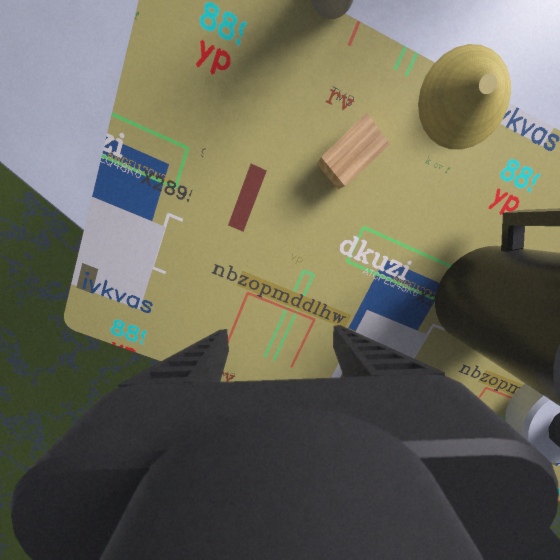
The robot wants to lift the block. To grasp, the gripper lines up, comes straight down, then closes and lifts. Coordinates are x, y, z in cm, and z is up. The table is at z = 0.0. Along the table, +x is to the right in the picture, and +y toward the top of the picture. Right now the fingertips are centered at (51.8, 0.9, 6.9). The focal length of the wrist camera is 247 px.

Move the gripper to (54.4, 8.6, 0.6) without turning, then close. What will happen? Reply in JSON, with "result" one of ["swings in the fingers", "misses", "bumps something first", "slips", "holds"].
{"result": "misses"}

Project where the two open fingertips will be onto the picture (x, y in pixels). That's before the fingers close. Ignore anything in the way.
(273, 209) and (354, 206)

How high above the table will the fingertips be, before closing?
0.6 cm
